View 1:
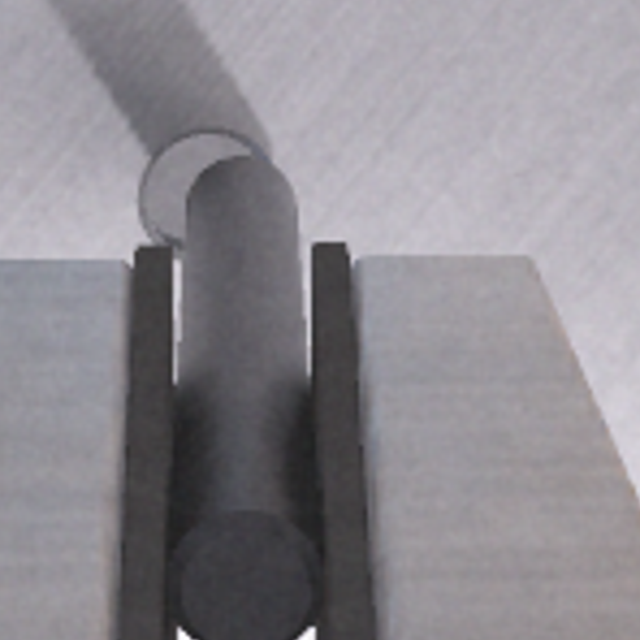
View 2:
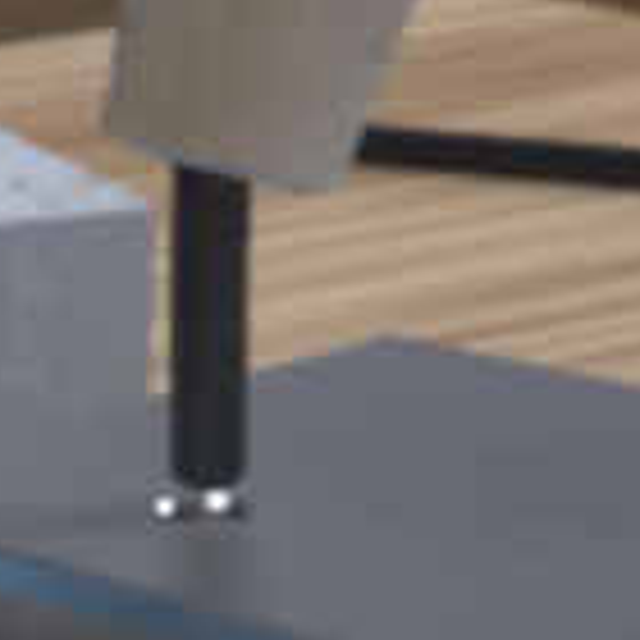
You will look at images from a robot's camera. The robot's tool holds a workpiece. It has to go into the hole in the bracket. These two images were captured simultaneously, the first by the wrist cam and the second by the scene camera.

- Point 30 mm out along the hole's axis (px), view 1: (382, 449)
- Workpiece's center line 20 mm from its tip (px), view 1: (243, 371)
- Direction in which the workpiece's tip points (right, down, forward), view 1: [0.00, -0.22, 0.98]
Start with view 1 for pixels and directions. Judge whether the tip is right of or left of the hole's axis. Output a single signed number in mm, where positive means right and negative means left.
1.0
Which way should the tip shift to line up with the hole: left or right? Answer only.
Left
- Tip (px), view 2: (207, 477)
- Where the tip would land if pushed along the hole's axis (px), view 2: (207, 504)
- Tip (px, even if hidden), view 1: (241, 207)
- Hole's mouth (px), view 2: (205, 509)
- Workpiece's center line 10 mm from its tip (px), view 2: (209, 316)
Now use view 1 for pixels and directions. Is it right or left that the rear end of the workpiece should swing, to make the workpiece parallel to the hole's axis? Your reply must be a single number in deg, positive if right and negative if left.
11
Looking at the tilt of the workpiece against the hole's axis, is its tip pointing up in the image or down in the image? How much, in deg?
0°
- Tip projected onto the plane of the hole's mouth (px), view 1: (233, 196)
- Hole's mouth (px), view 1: (208, 197)
